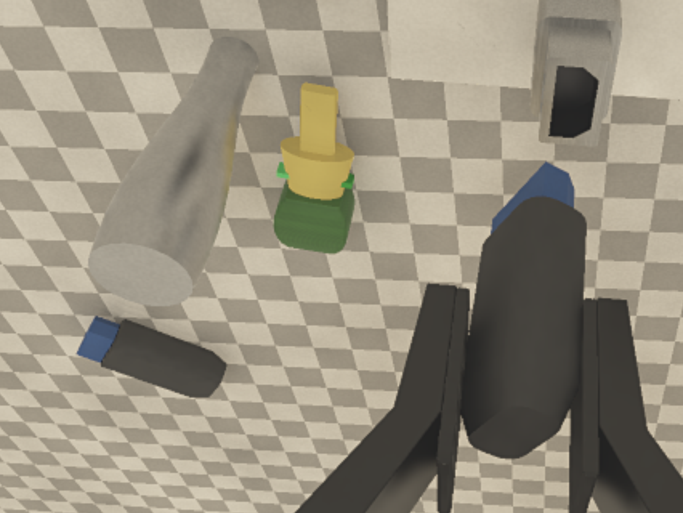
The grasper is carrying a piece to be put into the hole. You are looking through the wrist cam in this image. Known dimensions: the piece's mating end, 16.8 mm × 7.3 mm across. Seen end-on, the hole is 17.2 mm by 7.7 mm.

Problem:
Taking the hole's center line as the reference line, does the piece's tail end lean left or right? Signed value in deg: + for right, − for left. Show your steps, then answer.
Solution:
Tip at x=536, y=199
30 mm back along its center line: x=522, y=347
If it were straight, that would be at x=529, y=352
The difference has a component of 7.5 px left
At about 6.93 px/mm, that's 7.5 / 6.93 = 1.1 mm
Its tail end leans asin(1.1 / 30) = 2° that way, so its tip points right
Answer: -2
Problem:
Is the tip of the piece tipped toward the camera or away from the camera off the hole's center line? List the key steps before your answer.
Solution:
Tip at x=536, y=199
30 mm back along its center line: x=522, y=347
If it were straight, that would be at x=529, y=352
The difference has a component of 4.0 px toward the camera
At about 3.79 px/mm, that's 4.0 / 3.79 = 1.1 mm
Its tail end leans asin(1.1 / 30) = 2° that way, so its tip points away from the camera
Answer: away
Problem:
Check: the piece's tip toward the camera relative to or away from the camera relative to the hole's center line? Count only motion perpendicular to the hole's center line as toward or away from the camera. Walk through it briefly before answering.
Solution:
Tip at x=536, y=199, hole at x=573, y=104
Gap along the axis ≈ 22.3 mm
Pushed straight in, it lands at x=541, y=110
Its miss has a component of 6.8 px away from the camera
Scale that way ≈ 4.08 px/mm
Offset = 6.8 / 4.08 = 1.7 mm
Answer: away
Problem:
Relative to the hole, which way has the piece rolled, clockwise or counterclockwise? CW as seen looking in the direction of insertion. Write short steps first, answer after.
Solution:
Across its tip, its midline runs from x=518, y=190 to x=555, y=208
Matched to the hole, that would run from x=515, y=196 to x=558, y=201
So it's rolled about 28° clockwise
Answer: clockwise
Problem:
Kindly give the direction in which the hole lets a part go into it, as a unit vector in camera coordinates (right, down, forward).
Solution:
[0.08, -0.74, 0.67]
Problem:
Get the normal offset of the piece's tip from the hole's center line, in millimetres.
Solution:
6.2 mm
